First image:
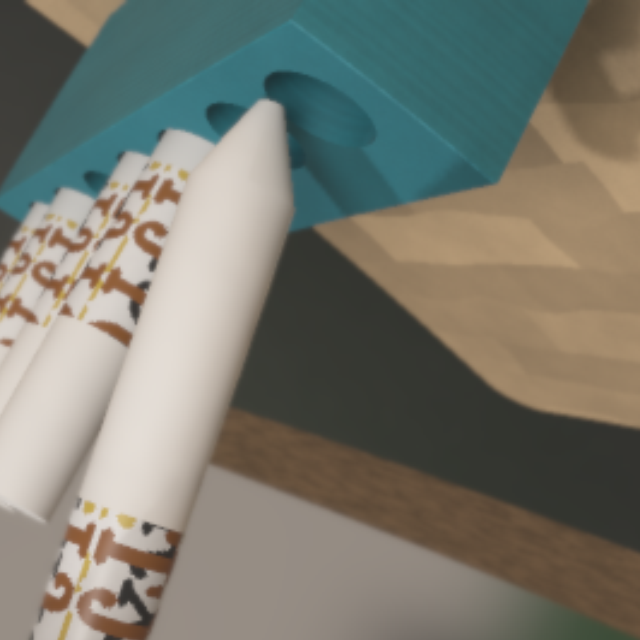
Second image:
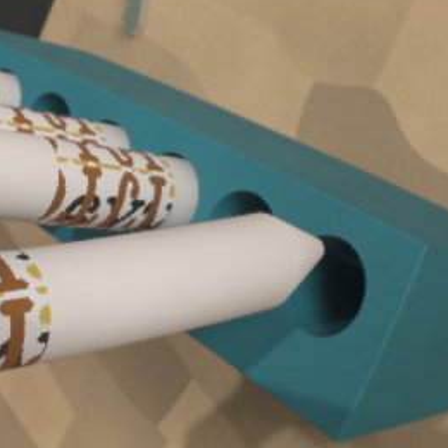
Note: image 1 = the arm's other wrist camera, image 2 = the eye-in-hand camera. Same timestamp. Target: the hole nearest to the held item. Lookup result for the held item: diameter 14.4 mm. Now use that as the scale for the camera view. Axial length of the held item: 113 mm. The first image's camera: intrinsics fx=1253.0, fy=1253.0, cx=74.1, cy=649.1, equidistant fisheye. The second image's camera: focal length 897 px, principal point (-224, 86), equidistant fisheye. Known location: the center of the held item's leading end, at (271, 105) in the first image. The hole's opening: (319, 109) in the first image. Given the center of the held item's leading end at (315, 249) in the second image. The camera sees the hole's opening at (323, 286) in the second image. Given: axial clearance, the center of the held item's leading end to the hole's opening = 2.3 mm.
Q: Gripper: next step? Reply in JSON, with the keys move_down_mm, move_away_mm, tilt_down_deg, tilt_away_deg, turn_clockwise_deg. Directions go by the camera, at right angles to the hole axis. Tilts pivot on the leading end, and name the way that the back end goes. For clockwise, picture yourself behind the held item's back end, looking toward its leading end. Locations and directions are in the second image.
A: {"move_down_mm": 5.8, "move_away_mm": -0.6, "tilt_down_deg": -10, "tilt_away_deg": -7, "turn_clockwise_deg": 0}
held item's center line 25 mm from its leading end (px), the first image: (211, 280)
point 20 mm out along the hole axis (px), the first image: (249, 233)
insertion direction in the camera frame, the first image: [0.49, -0.87, -0.03]
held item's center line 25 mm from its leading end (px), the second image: (205, 273)
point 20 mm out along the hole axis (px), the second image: (253, 285)
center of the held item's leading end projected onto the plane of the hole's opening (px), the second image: (322, 249)
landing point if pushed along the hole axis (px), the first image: (279, 91)
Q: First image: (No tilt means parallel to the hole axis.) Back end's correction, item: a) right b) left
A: b
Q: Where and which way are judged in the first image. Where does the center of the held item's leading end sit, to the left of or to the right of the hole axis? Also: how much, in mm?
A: left, 6 mm
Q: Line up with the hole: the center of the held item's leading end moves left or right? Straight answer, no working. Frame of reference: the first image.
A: right
